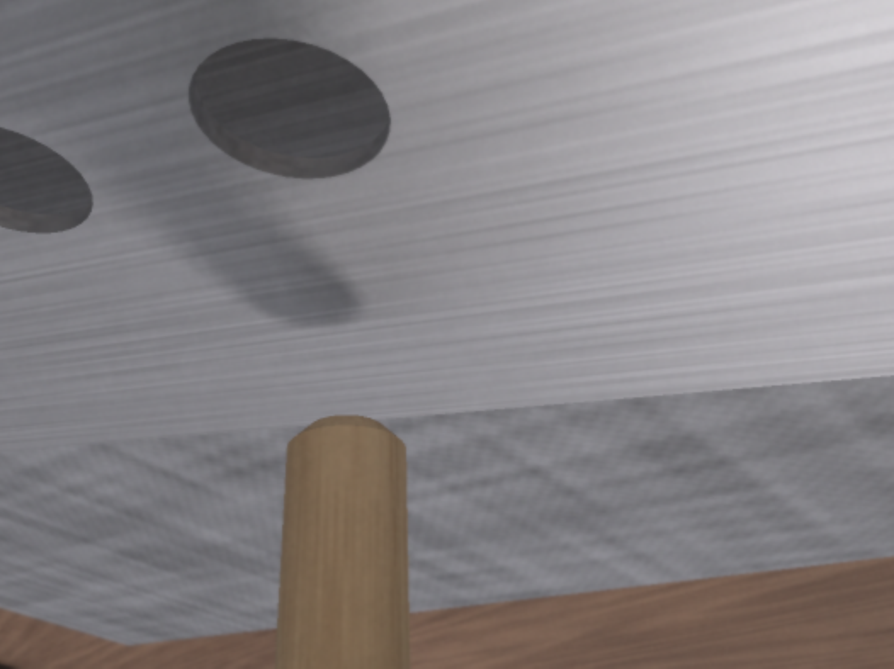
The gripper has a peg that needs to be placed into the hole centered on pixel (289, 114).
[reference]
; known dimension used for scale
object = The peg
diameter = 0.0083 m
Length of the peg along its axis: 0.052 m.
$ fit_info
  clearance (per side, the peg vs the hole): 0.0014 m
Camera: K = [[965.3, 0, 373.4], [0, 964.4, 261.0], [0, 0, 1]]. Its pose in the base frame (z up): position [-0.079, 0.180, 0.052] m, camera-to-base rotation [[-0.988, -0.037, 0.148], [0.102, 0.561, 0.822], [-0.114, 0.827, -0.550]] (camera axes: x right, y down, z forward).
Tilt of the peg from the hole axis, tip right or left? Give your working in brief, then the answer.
Tip at x=347, y=431
10 mm back along its center line: x=344, y=574
If it were straight, that would be at x=327, y=573
The difference has a component of 17.2 px right
At about 15.38 px/mm, that's 17.2 / 15.38 = 1.1 mm
Its rear end leans asin(1.1 / 10) = 6° that way, so its tip points left
Final answer: left
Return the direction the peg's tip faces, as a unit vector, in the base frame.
[0.11, -0.01, -0.99]
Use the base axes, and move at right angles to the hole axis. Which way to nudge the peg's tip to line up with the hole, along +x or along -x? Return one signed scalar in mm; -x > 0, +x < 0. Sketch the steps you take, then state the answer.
Move right ≈ -6.7 mm, along [-0.97, 0.23, 0.00]
Move to the far side ≈ -23.5 mm, along [0.23, 0.97, 0.00]
x: -6.7 × -0.97 + -23.5 × 0.23 = 1.1 mm
Final answer: -1.1
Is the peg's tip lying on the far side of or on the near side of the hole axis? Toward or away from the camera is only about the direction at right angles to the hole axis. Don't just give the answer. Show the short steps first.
Tip at x=347, y=431, hole at x=289, y=114
Gap along the axis ≈ 7.5 mm
Pushed straight in, it lands at x=359, y=338
Its miss has a component of 203.6 px to the far side
Scale that way ≈ 8.65 px/mm
Offset = 203.6 / 8.65 = 23.5 mm
Final answer: far side
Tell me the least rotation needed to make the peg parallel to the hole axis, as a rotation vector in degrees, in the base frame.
[1, 6, 0]
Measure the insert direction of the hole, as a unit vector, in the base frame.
[0.00, 0.00, -1.00]
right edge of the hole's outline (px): x=389, y=132
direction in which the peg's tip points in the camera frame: [0.00, -0.83, 0.55]
